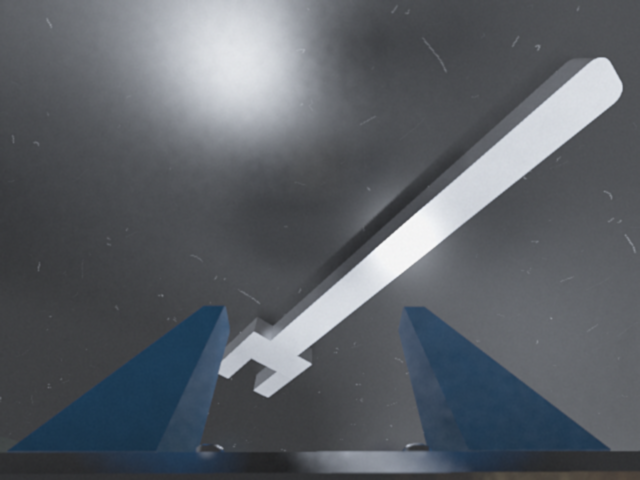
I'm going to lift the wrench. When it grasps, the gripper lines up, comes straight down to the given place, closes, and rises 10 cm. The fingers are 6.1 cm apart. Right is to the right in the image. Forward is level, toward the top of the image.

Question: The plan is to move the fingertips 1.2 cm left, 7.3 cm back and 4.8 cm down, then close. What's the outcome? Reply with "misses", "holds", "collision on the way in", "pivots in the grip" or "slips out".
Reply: misses

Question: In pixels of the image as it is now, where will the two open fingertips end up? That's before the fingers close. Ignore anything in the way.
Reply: [246, 348] and [345, 348]
